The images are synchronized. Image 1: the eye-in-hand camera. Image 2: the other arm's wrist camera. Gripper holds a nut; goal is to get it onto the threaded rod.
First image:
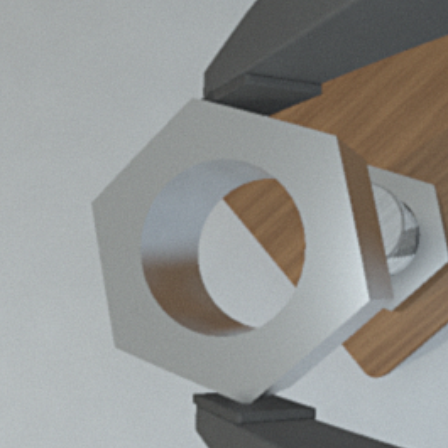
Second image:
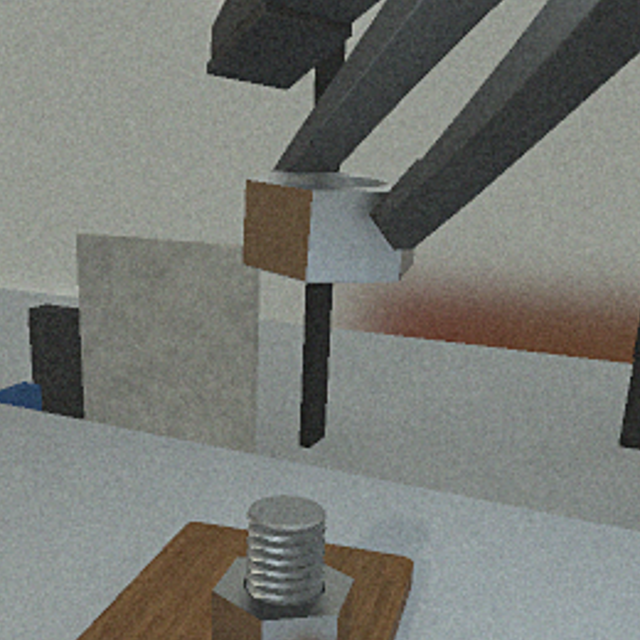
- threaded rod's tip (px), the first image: [360, 224]
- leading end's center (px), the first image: [267, 253]
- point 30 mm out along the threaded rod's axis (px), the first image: [333, 205]
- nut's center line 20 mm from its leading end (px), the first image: [220, 247]
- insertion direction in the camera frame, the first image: [0.39, 0.07, 0.92]
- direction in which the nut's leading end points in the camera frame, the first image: [0.39, 0.01, 0.92]
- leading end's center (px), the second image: [329, 265]
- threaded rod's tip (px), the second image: [287, 510]
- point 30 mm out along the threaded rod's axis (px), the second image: [290, 413]
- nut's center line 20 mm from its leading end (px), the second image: [336, 182]
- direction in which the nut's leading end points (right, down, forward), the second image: [-0.04, 0.92, 0.39]
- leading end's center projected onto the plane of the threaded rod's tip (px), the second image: [315, 530]
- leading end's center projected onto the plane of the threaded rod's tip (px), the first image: [358, 282]

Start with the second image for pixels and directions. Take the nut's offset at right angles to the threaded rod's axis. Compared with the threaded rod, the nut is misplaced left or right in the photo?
Right

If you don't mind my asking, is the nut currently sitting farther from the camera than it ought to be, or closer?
closer

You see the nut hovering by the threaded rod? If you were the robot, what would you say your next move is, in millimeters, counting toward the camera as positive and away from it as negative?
-12.6 mm

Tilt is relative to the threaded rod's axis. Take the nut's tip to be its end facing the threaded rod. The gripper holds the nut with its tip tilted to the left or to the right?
The tip is tilted to the left.
